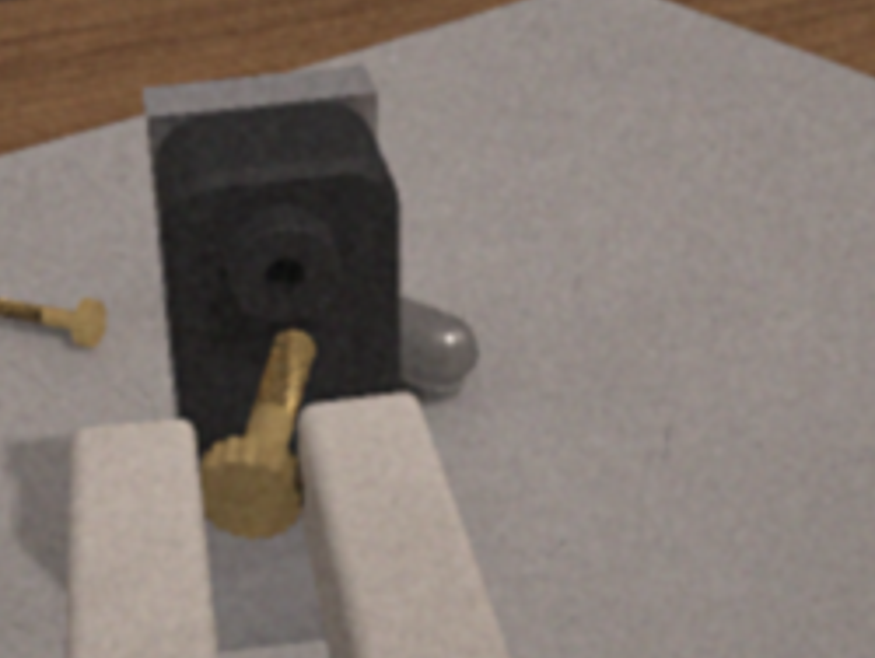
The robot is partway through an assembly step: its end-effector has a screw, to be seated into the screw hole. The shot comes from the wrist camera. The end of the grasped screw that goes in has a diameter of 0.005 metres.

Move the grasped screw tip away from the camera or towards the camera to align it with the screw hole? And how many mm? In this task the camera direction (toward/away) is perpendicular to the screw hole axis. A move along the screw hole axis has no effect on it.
towards, 2.2 mm
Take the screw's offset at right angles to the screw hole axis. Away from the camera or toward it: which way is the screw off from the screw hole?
away
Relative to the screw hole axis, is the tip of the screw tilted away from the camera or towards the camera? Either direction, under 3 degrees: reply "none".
none
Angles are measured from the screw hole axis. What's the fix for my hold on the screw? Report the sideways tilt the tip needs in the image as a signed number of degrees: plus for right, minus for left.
-18.1°
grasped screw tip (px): [294, 346]
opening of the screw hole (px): [284, 276]
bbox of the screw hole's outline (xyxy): [263, 257, 305, 294]
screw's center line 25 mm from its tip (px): [252, 483]
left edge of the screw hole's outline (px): [264, 281]
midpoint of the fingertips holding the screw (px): [247, 470]
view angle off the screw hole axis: 31.7 degrees
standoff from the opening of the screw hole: 13.1 mm
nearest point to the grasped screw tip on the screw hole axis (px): [298, 330]
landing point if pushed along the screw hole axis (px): [281, 291]
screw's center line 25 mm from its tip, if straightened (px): [324, 472]
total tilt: 18.1 degrees
